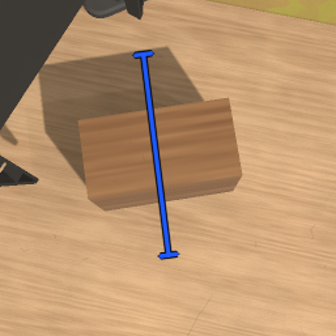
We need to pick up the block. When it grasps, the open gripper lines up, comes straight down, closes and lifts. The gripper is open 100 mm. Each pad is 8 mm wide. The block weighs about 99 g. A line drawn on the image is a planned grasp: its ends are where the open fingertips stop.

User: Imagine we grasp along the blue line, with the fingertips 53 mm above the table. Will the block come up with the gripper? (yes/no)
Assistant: yes
